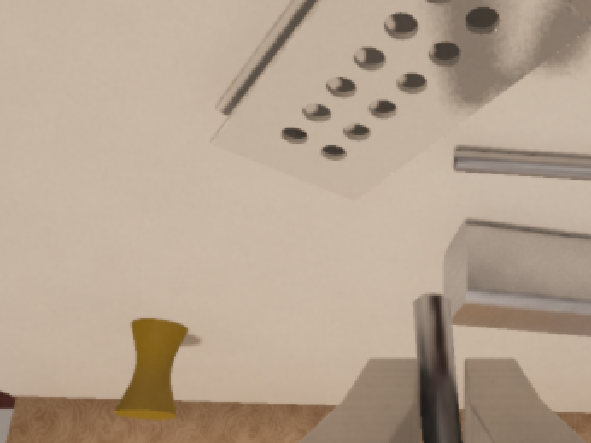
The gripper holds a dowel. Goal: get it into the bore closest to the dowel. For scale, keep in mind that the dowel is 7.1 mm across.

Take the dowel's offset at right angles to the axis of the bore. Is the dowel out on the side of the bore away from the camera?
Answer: No
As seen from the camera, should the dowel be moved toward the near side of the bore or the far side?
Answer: far
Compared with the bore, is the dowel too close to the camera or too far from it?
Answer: Too close
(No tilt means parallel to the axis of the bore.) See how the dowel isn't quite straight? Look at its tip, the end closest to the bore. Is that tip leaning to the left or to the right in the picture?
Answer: Left
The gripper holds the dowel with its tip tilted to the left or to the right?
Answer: The tip is tilted to the left.
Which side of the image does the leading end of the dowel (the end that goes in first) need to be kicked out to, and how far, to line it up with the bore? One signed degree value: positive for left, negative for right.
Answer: -4.5°
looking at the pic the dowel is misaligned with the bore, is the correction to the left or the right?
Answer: to the right
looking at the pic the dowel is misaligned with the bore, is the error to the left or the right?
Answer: to the left
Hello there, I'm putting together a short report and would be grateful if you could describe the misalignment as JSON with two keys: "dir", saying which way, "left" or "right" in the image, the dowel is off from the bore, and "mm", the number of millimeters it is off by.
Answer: {"dir": "left", "mm": 2.9}
